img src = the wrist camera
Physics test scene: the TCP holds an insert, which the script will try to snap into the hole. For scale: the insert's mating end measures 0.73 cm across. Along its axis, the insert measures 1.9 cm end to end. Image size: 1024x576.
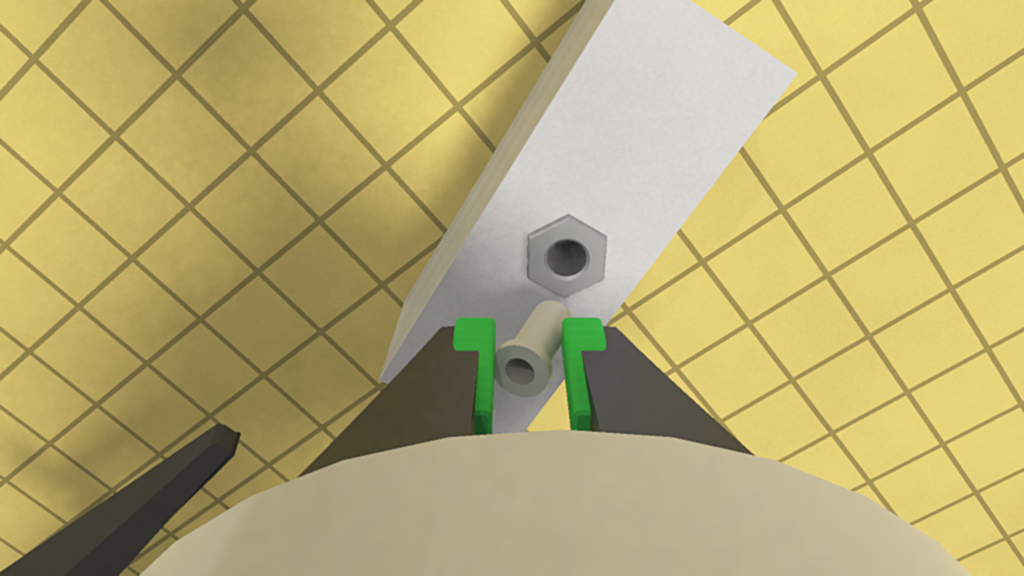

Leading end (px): (552, 318)
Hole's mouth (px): (566, 259)
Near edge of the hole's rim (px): (565, 241)
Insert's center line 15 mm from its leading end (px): (526, 360)
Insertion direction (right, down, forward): [0.02, -0.45, 0.89]
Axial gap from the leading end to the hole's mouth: 10 mm
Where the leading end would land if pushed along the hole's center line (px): (551, 291)
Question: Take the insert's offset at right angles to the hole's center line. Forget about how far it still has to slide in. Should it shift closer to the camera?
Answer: Yes
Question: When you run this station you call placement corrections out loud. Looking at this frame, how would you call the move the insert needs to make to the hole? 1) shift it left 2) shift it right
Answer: 2
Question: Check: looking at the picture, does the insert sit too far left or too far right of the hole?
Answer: Too far left
